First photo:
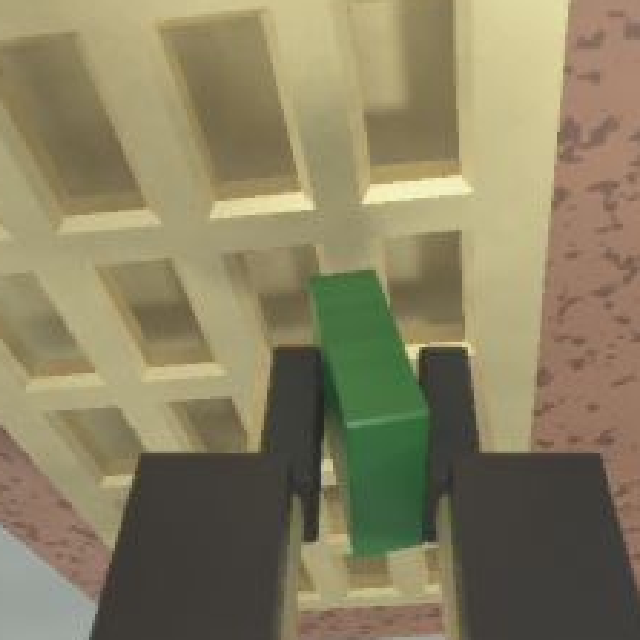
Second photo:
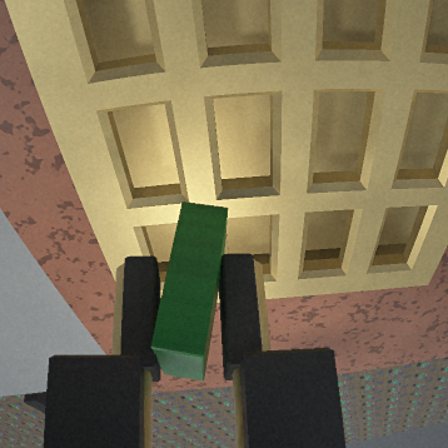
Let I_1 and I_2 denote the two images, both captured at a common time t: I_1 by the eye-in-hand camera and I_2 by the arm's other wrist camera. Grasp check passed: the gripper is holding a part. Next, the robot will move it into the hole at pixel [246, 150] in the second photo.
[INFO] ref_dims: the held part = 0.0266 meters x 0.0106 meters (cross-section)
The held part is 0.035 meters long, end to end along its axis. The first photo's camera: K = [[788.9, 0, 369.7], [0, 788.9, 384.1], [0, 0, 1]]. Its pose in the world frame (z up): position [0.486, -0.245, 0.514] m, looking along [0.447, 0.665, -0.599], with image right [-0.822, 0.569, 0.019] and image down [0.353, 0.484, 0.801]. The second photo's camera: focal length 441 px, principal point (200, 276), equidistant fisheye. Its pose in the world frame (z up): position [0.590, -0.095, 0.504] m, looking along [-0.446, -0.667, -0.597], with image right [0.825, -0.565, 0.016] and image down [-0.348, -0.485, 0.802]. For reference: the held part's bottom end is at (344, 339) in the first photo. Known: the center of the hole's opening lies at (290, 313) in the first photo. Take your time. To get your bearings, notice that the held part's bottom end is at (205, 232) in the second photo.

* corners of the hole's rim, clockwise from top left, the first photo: (233, 260), (313, 252), (338, 359), (269, 365)
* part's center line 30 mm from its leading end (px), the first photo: (381, 466)
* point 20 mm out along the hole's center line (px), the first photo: (285, 397)
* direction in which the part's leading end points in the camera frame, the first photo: [-0.20, -0.63, 0.75]
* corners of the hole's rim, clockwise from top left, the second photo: (212, 102), (273, 98), (273, 190), (222, 194)
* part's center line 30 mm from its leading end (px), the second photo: (184, 347)
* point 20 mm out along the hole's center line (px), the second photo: (253, 202)
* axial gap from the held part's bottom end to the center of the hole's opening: 17 mm
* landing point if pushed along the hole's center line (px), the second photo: (203, 186)
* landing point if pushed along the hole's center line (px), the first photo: (344, 264)

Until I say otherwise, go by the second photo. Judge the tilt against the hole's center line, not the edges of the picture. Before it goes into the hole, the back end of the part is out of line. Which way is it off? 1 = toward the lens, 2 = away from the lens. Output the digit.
2

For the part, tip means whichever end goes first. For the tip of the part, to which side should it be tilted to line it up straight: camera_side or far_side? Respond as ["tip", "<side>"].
["tip", "far_side"]

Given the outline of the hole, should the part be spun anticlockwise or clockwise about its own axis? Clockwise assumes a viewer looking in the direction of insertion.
anticlockwise

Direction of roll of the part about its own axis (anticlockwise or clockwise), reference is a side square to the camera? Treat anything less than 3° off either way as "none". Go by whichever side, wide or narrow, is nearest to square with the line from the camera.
anticlockwise

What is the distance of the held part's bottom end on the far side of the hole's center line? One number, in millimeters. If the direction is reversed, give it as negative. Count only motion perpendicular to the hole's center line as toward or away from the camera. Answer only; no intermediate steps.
12

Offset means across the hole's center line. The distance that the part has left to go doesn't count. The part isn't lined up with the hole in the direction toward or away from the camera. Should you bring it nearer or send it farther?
Nearer

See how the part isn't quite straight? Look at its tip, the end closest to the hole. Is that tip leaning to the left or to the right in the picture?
Right

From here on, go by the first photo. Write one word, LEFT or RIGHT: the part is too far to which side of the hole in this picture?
RIGHT

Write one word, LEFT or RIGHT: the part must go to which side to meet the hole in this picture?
LEFT

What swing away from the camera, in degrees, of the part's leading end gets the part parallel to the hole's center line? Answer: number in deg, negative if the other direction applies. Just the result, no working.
-14
